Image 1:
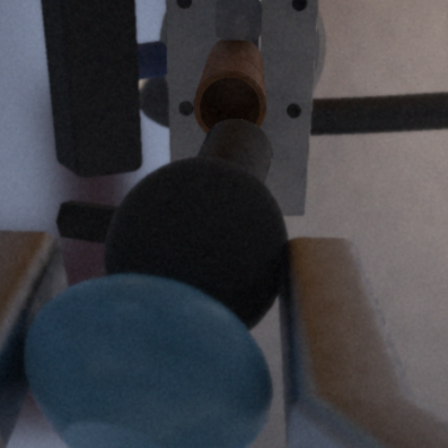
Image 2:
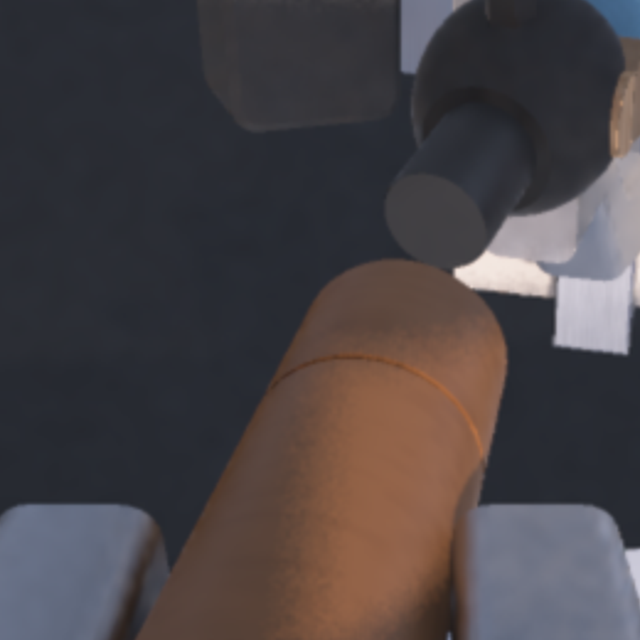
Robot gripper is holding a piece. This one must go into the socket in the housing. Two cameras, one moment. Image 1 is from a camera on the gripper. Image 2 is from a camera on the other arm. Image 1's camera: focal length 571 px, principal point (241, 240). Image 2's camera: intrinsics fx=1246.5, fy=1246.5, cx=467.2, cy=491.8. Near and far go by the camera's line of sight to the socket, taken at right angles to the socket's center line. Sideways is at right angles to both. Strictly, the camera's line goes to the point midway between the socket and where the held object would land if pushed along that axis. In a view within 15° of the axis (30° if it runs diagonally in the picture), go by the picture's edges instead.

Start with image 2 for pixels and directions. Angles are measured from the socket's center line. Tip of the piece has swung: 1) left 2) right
1

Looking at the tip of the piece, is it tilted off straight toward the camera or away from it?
Away

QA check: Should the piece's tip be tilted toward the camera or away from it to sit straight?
The tip should be tilted 16° toward the camera.

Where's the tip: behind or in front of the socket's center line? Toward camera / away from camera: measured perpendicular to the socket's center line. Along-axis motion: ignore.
Behind

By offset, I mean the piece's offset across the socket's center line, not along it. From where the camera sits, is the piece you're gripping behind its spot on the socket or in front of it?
Behind

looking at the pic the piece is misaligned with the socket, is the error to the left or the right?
to the left

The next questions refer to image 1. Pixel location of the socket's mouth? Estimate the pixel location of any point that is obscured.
(229, 108)

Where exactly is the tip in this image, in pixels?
(239, 147)

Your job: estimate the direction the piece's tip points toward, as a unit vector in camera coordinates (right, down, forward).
[0.22, -0.67, 0.70]

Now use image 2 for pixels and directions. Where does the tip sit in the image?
(434, 222)

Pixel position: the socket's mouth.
(404, 353)

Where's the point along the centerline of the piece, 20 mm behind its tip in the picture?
(512, 115)

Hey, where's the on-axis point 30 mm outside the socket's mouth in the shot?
(462, 195)

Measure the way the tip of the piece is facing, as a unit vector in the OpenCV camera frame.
[-0.37, 0.68, -0.63]

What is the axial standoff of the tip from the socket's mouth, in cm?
2.90

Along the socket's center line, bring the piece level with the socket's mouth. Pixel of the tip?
(373, 380)

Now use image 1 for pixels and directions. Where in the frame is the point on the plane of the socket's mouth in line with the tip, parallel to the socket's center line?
(242, 96)

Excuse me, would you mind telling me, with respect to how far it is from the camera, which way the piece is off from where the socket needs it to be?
Too near the camera

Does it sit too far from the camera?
No.

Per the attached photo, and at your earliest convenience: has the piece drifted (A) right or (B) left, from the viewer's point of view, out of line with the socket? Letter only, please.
A

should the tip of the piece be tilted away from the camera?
yes

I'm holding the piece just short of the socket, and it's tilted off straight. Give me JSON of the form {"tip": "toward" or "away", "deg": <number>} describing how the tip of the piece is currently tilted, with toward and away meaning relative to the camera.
{"tip": "toward", "deg": 16}
